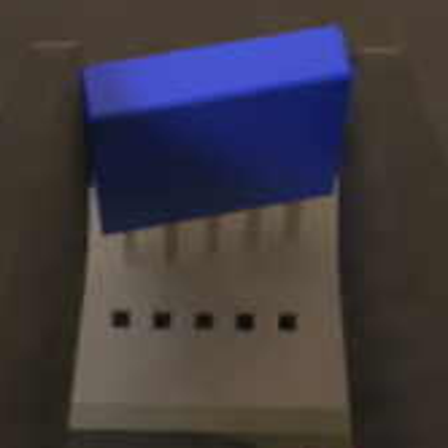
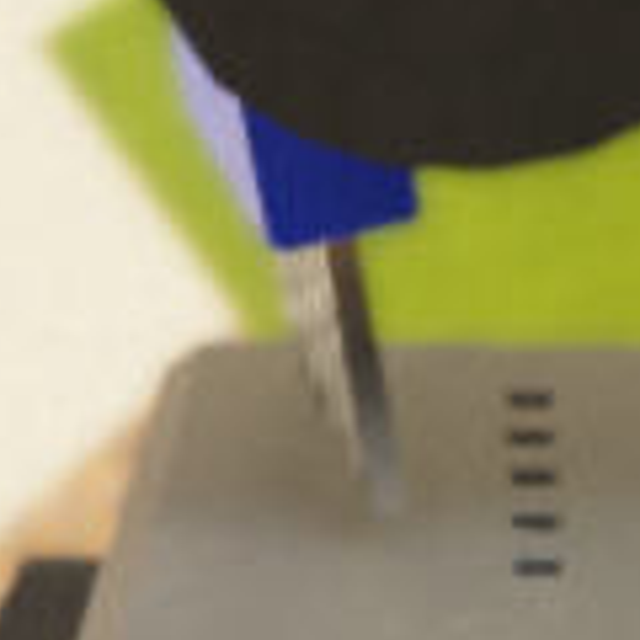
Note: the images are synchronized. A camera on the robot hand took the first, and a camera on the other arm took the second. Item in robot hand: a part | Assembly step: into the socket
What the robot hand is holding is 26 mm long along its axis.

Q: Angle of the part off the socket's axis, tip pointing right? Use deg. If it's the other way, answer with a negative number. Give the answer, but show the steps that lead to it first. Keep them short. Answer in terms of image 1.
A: Tip at (210, 247)
20 mm back along its center line: (215, 118)
If it were straight, that would be at (212, 162)
The difference has a component of 3.0 px right
At about 13.98 px/mm, that's 3.0 / 13.98 = 0.2 mm
Its rear end leans asin(0.2 / 20) = 1° that way, so its tip points left
So: -1
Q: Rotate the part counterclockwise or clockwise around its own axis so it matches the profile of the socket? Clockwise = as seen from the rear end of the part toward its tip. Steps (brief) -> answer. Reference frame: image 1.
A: Across its tip, its midline runs from (124, 263) to (296, 232)
Matched to the socket, that would run from (122, 245) to (298, 249)
So it's rolled about 13° counterclockwise
So: Clockwise
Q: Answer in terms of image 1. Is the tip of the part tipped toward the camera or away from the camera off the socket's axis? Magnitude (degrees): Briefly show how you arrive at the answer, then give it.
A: Tip at (210, 247)
20 mm back along its center line: (215, 118)
If it were straight, that would be at (212, 162)
The difference has a component of 46.1 px away from the camera
At about 12.83 px/mm, that's 46.1 / 12.83 = 3.6 mm
Its rear end leans asin(3.6 / 20) = 10° that way, so its tip points toward the camera
So: Toward, 10 deg
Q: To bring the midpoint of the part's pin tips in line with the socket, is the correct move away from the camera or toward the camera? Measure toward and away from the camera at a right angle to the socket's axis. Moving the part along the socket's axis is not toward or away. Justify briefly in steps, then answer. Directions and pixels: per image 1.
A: Image 1: tip at (210, 247), socket at (203, 320)
Image 2: tip at (349, 434), socket at (532, 474)
Let g be the gap along the axis, d the offset away from image 1's camera, and s the offset to the right in image 1
s ≈ 0.6 mm
In image 1 it looks 6.2 mm out along the axis: 0.25 g + 0.97 d - 0.01 s = 6.2
In image 2 it looks 1.2 mm out along the axis: 0.92 g - 0.02 d + 0.39 s = 1.2
Solving: g = 1.2 mm, d = 6.1 mm
So: Toward
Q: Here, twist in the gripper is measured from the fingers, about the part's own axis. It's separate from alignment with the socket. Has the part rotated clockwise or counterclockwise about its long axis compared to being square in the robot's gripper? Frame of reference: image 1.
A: Counterclockwise
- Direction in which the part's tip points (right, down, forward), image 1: [-0.01, 0.53, 0.85]
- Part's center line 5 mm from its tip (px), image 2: (320, 290)
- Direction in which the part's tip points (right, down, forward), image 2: [0.17, 0.85, 0.50]
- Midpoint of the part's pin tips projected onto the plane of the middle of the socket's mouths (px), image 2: (349, 465)
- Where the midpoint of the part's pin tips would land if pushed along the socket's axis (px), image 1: (210, 251)
